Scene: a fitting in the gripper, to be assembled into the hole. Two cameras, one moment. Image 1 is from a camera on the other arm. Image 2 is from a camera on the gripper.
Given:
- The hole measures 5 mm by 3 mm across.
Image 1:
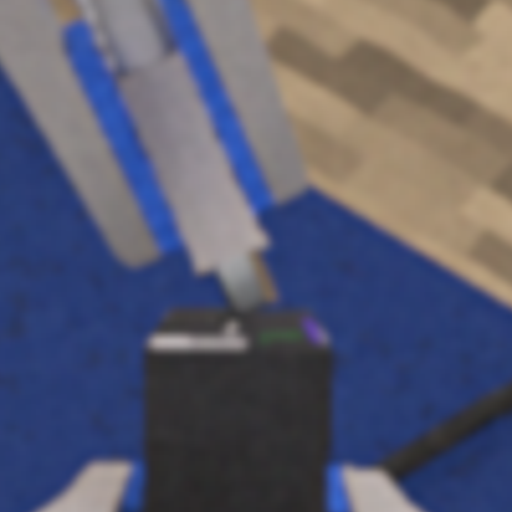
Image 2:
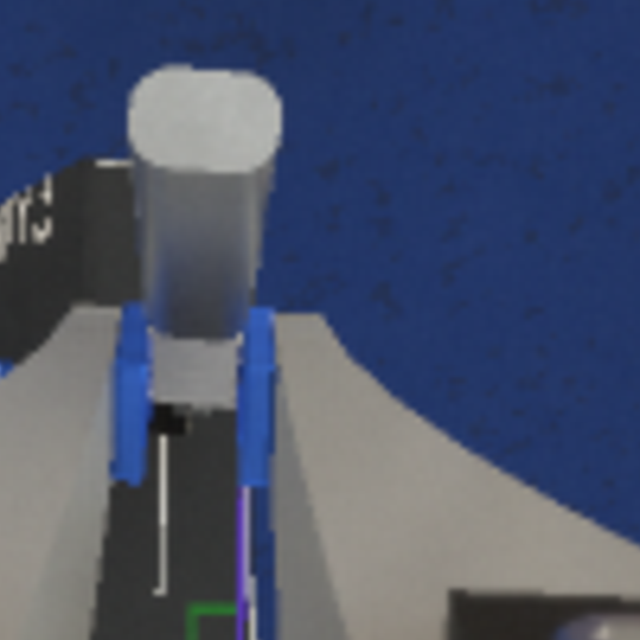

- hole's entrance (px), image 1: (234, 322)
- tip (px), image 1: (254, 309)
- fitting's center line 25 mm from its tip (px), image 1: (144, 54)
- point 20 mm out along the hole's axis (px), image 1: (240, 94)
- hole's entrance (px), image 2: (167, 415)
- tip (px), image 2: (194, 397)
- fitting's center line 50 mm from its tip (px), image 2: (203, 162)
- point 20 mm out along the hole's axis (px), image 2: (284, 381)
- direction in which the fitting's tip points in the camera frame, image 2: [0.04, 0.29, 0.96]
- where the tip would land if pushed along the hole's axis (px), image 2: (188, 399)
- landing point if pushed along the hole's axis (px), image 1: (254, 321)

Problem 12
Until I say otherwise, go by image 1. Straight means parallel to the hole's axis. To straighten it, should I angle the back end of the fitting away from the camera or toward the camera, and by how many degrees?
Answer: Toward the camera, 8.2 degrees

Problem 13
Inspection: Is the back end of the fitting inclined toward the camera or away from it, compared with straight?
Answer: The back end is inclined 8.2° away from the camera.

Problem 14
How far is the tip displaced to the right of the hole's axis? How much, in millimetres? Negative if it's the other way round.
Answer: 1.8

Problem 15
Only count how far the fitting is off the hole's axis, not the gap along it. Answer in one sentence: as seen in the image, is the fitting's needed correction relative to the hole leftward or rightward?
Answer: Its needed correction is leftward.

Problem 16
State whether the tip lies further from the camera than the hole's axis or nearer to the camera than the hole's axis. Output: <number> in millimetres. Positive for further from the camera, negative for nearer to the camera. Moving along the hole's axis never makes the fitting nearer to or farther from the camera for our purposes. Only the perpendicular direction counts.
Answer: 1.4
